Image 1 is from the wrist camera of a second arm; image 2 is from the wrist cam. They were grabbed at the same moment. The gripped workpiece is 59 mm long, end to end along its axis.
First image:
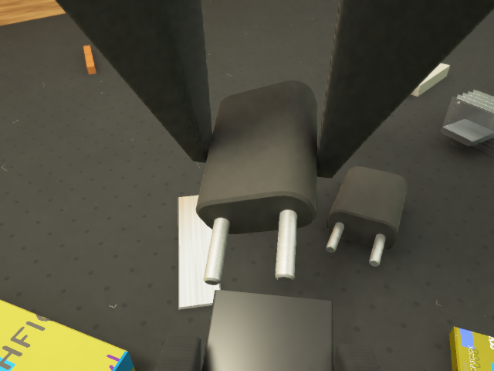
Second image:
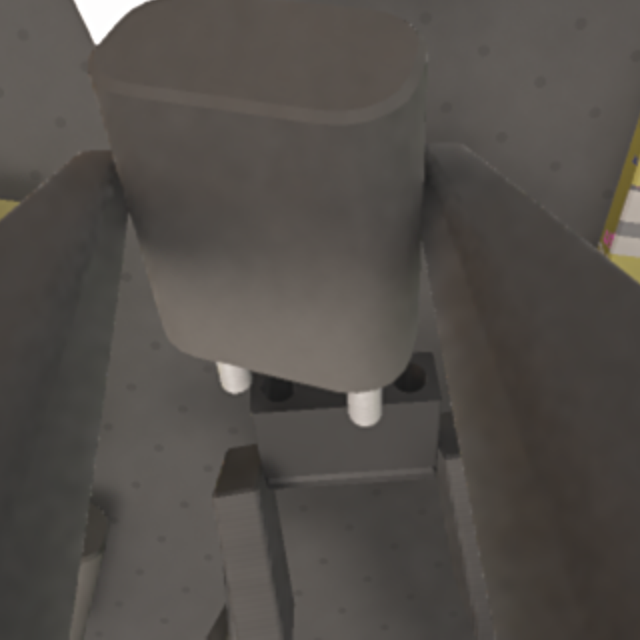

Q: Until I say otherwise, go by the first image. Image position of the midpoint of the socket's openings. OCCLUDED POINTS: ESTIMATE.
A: (272, 300)
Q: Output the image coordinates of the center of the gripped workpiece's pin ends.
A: (246, 281)
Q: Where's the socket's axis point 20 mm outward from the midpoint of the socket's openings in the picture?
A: (278, 227)
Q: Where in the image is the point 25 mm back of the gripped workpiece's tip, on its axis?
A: (256, 193)
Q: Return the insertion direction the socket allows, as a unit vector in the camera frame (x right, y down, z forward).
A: [-0.11, 0.82, -0.57]
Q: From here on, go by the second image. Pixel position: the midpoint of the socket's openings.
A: (343, 382)
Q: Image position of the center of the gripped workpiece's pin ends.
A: (299, 397)
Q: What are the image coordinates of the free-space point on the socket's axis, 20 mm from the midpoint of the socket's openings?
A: (337, 294)
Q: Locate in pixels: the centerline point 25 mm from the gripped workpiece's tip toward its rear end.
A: (284, 281)
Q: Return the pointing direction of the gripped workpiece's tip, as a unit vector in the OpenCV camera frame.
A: [0.09, 0.75, 0.66]
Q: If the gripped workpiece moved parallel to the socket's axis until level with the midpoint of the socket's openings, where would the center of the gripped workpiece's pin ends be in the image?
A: (300, 408)
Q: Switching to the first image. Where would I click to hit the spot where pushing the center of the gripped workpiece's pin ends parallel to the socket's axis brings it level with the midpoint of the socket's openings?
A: (245, 292)
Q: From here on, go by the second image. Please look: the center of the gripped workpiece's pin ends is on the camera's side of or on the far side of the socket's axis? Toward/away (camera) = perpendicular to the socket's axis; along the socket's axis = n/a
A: camera's side
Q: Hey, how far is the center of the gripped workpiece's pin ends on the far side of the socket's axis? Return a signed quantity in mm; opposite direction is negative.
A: -3.7
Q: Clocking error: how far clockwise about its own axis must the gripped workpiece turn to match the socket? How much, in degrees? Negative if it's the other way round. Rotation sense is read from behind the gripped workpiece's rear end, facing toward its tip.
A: -20
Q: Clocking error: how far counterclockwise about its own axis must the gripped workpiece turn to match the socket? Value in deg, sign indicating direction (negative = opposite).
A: +20
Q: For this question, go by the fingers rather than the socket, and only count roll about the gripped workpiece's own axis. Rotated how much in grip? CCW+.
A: -20°
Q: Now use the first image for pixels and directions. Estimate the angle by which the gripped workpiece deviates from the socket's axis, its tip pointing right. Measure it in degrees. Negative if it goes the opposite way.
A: 0
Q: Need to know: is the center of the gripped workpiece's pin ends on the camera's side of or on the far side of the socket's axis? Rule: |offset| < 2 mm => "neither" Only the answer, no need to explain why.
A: camera's side
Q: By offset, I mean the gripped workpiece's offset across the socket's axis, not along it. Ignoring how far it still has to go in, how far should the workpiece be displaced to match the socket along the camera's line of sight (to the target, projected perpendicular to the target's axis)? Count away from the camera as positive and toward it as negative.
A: +3.5 mm
